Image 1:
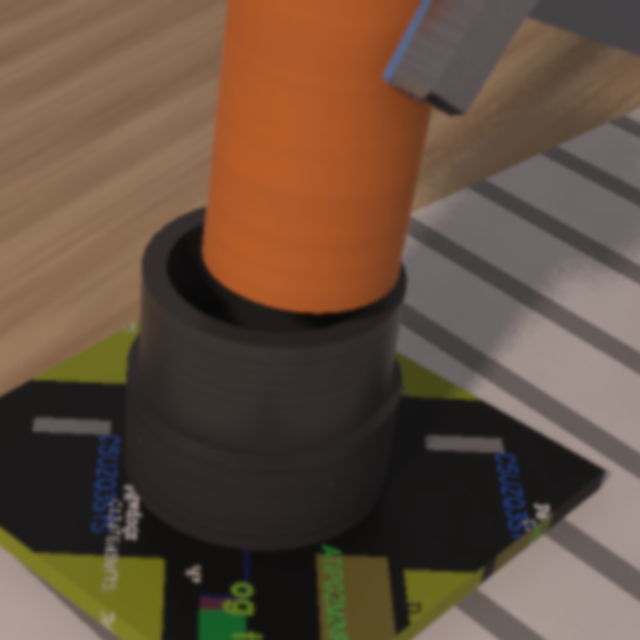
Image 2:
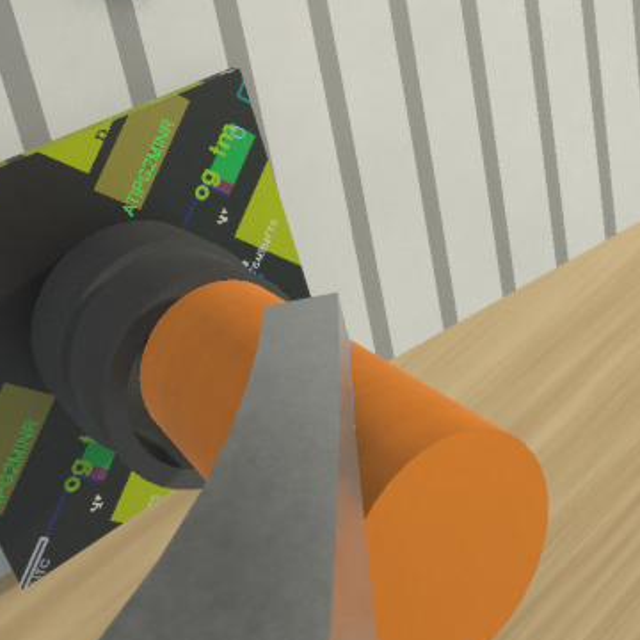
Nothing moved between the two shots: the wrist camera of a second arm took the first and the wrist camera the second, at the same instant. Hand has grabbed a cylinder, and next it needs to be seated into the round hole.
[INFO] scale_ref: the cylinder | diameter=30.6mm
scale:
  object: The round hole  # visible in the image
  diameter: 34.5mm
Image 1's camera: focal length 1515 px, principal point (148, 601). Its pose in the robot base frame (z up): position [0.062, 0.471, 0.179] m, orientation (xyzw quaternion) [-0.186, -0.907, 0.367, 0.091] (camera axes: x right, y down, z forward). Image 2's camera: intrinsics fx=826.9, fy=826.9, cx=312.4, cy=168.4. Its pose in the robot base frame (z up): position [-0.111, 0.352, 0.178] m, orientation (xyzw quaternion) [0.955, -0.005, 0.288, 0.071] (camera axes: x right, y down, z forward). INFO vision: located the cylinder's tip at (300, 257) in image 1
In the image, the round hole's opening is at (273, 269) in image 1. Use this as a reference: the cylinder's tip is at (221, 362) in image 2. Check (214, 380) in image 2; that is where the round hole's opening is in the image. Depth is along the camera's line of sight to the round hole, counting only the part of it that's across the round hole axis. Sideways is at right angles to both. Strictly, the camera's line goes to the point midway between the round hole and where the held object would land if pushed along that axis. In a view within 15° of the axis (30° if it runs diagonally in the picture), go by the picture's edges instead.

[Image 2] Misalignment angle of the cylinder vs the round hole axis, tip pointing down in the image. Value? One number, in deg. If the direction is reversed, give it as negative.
-2

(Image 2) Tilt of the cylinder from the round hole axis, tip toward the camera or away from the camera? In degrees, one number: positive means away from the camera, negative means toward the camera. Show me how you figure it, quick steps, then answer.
If it were straight, the cylinder would be seen about 34° from end-on
It's seen about 33° from end-on
Its tail end leans 34 - 33 = 1° toward the camera, so its tip points away from the camera
Answer: 1

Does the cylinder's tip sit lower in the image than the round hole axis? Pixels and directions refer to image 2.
No

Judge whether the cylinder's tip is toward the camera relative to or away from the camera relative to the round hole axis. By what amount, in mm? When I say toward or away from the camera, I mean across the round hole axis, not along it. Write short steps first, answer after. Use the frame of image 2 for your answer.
Image 2: tip at (221, 362), round hole at (214, 380)
Image 1: tip at (300, 257), round hole at (273, 269)
Let g be the gap along the axis, d the offset away from image 2's camera, and s the offset downward in image 2
s ≈ -3.4 mm
In image 2 it looks -0.9 mm out along the axis: 0.57 g + 0.82 d + 0.02 s = -0.9
In image 1 it looks 2.1 mm out along the axis: 0.84 g + 0.1 d + 0.53 s = 2.1
Solving: g = 5.2 mm, d = -4.6 mm
Answer: 4.6 mm toward

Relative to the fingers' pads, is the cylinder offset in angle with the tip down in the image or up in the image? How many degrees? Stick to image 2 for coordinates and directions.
0°
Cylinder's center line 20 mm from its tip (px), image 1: (318, 137)
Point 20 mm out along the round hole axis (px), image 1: (285, 155)
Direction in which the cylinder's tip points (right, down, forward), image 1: [-0.06, 0.72, 0.69]
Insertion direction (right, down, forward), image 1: [-0.03, 0.70, 0.71]
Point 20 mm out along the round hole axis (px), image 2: (267, 421)
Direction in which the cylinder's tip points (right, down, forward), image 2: [-0.51, -0.15, 0.85]
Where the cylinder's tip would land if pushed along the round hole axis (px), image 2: (208, 353)
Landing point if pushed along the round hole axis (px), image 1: (297, 286)

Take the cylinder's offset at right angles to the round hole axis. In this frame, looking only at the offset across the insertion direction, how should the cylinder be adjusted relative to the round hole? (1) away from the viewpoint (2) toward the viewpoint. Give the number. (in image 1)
1

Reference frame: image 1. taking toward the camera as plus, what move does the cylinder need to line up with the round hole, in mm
-4.2 mm

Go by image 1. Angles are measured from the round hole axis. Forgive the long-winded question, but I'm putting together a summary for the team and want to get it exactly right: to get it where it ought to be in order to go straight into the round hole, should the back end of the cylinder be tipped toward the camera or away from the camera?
Toward

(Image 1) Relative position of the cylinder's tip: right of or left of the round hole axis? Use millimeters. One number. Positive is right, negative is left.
4.0
